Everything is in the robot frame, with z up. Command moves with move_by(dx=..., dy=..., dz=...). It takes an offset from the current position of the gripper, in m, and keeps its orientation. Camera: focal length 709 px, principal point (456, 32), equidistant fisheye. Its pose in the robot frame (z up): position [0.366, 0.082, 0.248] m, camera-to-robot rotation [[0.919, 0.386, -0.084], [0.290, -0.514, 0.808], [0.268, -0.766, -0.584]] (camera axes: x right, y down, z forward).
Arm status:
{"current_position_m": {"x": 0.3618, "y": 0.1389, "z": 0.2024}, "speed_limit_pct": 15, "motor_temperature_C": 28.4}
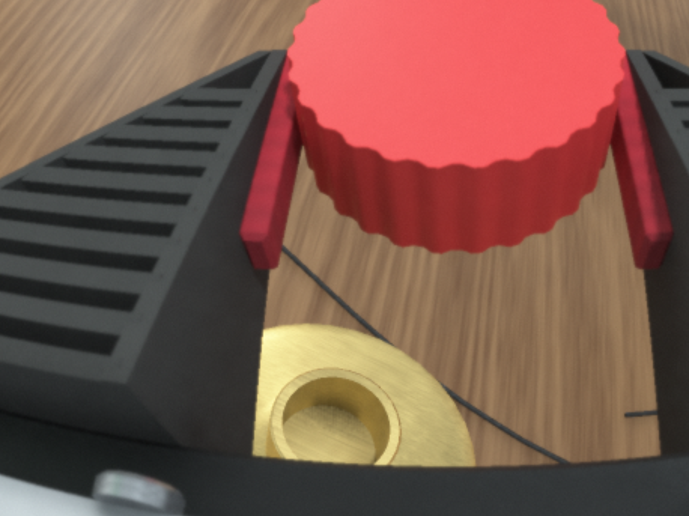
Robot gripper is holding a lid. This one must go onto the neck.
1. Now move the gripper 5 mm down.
move_by(dx=0.0000, dy=0.0000, dz=-0.0050)

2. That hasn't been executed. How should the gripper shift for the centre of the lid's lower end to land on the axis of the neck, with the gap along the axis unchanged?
move_by(dx=0.0000, dy=0.0002, dz=0.0000)
